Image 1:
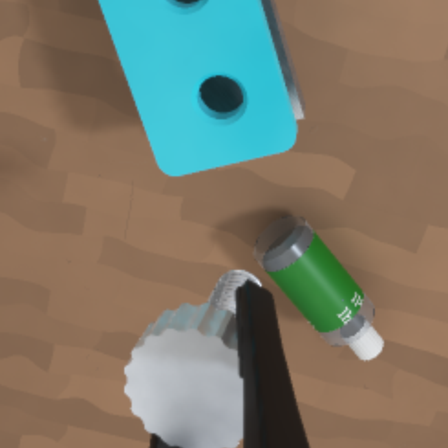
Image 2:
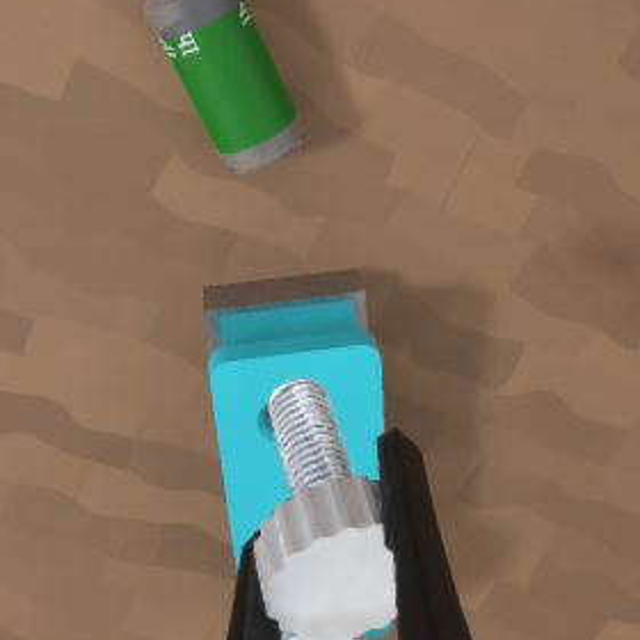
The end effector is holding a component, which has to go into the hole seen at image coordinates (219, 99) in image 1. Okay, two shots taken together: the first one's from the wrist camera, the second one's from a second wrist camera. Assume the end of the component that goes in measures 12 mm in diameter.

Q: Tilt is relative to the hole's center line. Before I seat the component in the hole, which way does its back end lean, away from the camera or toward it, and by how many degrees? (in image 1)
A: Toward the camera, by 3 degrees.

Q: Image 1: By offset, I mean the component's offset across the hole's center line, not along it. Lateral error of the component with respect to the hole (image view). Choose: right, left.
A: Right

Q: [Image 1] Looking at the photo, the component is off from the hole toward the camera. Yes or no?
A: No

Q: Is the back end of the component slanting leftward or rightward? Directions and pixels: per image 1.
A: It slants leftward.

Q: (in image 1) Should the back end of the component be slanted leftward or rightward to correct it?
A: It should be slanted rightward.
